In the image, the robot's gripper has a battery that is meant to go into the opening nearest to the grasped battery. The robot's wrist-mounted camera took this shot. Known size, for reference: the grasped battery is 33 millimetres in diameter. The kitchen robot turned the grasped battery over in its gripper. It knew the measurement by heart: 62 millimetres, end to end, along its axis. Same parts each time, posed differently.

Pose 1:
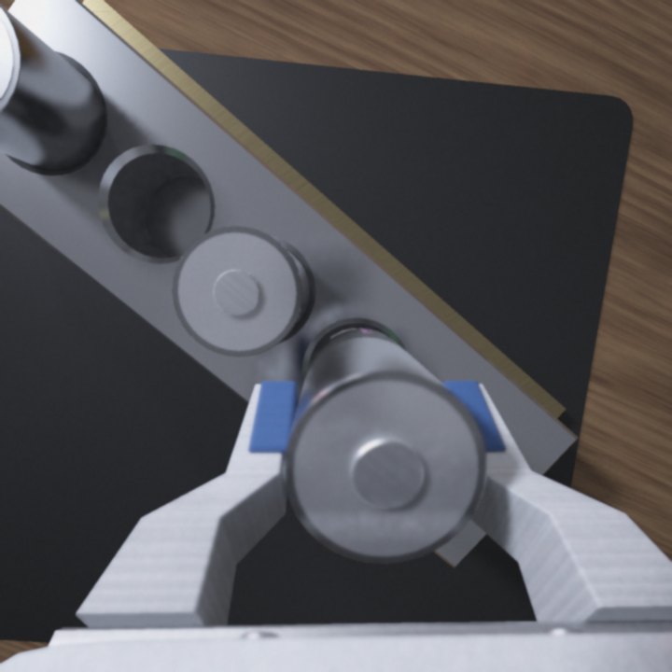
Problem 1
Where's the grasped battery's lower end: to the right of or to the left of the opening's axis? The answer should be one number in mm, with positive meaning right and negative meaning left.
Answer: 0.0
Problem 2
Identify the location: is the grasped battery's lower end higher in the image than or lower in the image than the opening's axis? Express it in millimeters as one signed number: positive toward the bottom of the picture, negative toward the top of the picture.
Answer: 0.0
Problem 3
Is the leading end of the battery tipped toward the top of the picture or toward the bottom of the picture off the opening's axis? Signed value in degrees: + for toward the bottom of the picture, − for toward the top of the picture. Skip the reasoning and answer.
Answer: 0
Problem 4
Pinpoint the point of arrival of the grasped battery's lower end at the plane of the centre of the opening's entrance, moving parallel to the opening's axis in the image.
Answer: (356, 371)
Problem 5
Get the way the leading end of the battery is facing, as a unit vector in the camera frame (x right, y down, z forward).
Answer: [-0.01, -0.13, 0.99]
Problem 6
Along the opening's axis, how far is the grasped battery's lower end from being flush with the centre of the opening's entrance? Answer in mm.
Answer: Can't tell exactly when looking along the axis: about 10 to 24 mm. A side view would help.

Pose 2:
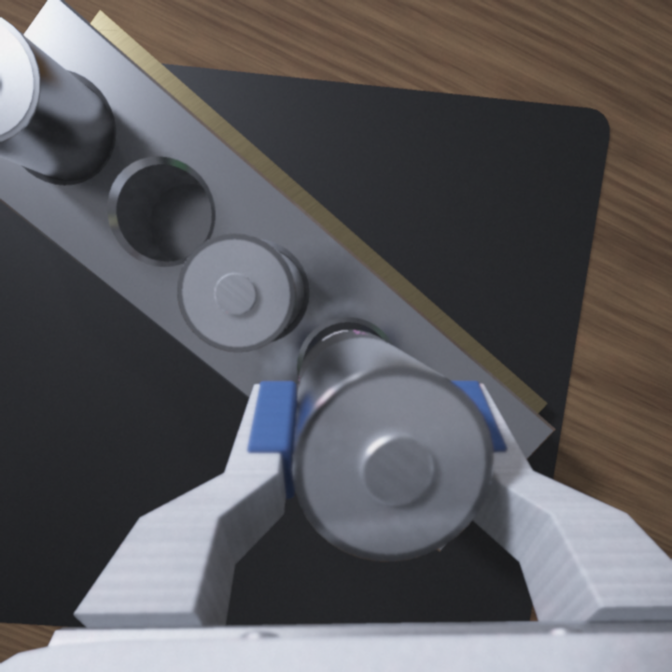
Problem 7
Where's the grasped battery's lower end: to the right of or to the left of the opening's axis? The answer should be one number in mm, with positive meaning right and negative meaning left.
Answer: 0.1
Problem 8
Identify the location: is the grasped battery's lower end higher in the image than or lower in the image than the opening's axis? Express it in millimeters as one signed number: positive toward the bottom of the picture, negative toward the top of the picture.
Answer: 0.0
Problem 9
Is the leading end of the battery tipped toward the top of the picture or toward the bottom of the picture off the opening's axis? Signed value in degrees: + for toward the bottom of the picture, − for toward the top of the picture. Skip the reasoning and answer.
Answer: 1
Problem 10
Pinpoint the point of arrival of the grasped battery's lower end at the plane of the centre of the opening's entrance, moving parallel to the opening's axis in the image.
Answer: (347, 367)
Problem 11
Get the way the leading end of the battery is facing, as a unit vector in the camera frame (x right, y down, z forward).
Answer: [-0.08, -0.11, 0.99]
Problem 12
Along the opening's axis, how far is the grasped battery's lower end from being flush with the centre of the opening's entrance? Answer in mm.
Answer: Can't tell exactly when looking along the axis: about 19 to 35 mm. A side view would help.

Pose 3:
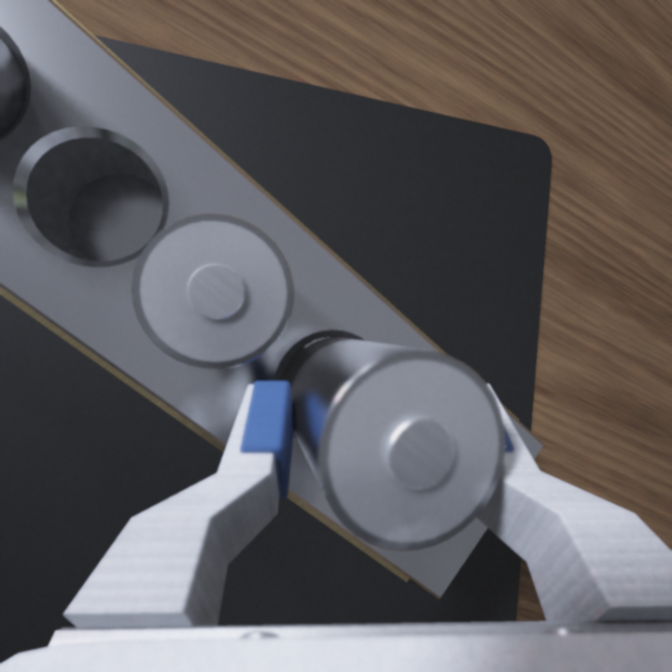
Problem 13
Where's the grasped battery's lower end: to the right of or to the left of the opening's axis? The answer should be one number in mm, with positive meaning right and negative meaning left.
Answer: 0.0
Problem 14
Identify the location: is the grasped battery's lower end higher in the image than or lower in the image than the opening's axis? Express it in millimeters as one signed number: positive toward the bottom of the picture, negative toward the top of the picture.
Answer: 0.0
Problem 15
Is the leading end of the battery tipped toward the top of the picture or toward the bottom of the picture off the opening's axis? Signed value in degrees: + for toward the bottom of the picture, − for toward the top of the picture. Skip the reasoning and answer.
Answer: 0
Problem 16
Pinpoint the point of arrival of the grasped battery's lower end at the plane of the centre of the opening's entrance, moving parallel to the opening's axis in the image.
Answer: (332, 389)
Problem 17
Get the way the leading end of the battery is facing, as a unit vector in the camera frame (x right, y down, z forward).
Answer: [-0.24, -0.03, 0.97]
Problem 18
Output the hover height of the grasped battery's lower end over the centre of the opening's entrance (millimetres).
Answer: 0.2 mm

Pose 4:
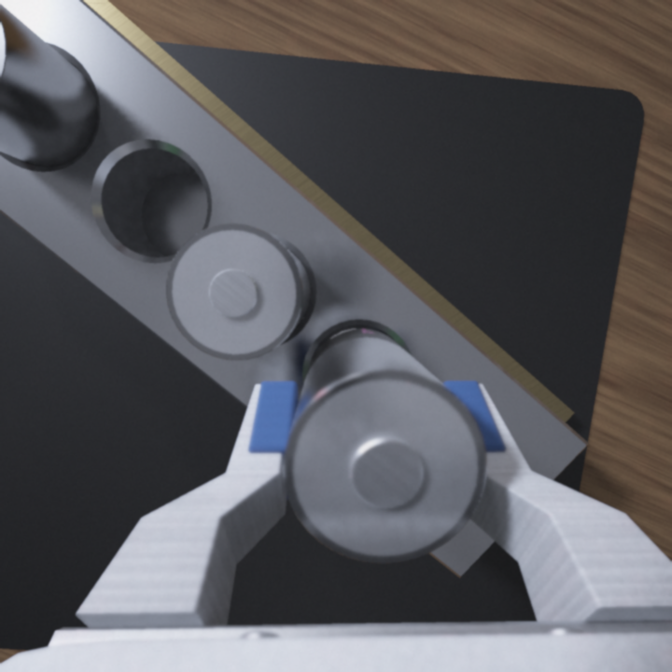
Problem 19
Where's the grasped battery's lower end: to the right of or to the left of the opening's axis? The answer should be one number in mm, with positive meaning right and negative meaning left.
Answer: -0.3
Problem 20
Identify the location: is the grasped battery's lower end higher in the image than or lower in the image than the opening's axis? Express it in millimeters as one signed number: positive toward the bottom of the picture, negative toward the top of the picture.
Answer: 0.0
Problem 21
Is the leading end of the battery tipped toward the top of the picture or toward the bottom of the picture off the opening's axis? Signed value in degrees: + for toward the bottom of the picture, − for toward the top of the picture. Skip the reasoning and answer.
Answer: 0
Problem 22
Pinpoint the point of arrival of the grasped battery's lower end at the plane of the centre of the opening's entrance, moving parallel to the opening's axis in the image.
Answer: (358, 375)
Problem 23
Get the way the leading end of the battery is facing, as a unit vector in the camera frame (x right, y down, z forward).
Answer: [-0.01, -0.13, 0.99]
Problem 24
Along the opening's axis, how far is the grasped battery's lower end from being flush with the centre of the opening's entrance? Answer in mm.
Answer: Can't tell exactly when looking along the axis: about 5 to 19 mm. A side view would help.

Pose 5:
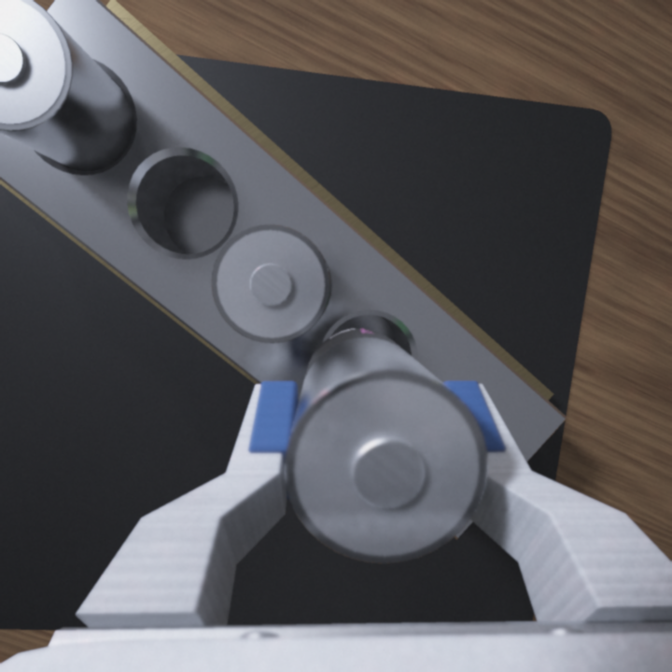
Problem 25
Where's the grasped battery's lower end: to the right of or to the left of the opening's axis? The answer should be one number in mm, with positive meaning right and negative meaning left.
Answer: -6.9
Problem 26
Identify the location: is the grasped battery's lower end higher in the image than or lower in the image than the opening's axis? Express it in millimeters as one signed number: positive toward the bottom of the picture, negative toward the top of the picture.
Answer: 2.1
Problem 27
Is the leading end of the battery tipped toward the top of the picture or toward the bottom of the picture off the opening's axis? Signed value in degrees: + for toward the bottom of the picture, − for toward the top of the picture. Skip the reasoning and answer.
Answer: 0
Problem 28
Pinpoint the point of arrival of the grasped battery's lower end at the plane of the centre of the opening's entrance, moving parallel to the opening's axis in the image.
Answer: (350, 365)
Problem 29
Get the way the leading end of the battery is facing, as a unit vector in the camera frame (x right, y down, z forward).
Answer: [-0.02, -0.13, 0.99]
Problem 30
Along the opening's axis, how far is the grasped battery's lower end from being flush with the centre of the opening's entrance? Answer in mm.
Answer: Can't tell exactly when looking along the axis: about 21 to 37 mm. A side view would help.

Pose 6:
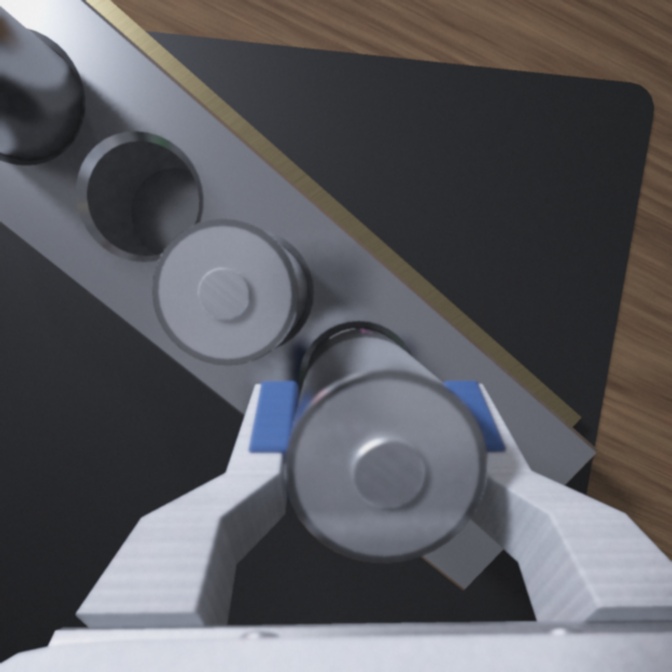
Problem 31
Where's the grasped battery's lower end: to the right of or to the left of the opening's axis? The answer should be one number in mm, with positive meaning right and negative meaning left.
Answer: 0.0
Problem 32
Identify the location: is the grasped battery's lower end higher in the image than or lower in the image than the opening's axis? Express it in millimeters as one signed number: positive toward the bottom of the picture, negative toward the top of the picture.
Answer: 0.0
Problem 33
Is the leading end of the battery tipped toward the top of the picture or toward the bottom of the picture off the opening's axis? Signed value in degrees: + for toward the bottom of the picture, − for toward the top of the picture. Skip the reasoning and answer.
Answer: 0
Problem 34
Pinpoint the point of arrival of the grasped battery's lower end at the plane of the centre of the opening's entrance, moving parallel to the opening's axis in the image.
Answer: (358, 379)
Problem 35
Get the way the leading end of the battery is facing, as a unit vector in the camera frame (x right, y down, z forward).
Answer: [-0.02, -0.13, 0.99]
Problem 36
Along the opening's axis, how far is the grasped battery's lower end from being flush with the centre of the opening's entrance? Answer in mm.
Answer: Can't tell exactly when looking along the axis: about 0 to 12 mm. A side view would help.
